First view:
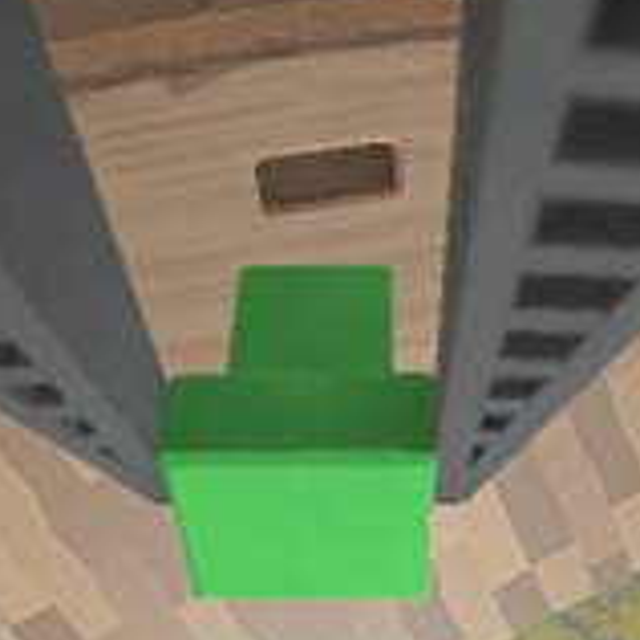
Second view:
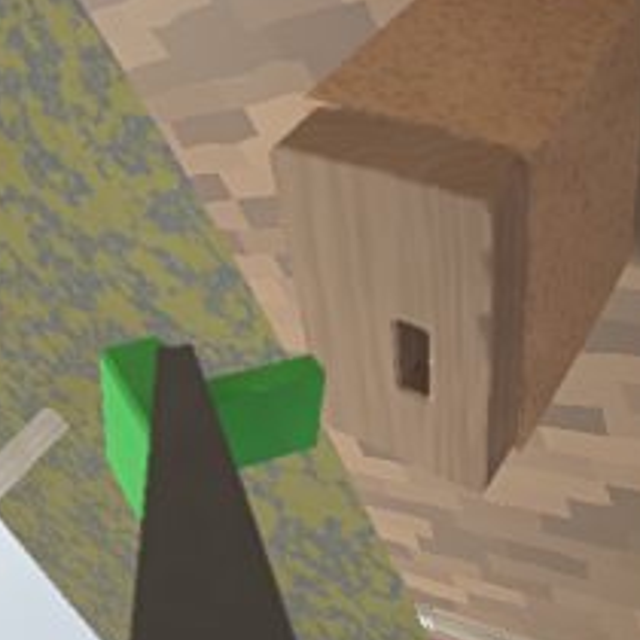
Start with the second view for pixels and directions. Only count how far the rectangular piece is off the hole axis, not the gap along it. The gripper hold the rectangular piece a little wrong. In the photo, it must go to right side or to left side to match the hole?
Right side
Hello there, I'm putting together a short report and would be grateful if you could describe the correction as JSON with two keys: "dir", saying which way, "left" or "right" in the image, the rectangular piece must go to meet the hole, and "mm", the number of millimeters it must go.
{"dir": "right", "mm": 10}
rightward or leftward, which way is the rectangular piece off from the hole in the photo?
leftward
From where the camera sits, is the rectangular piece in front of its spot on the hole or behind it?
in front
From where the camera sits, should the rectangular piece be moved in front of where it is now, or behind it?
behind
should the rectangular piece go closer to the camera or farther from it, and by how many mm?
farther from the camera, 2 mm
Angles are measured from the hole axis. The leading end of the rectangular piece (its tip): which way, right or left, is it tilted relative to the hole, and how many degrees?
Right, 31.2°
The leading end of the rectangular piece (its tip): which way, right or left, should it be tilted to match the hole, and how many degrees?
Left, 31.2°
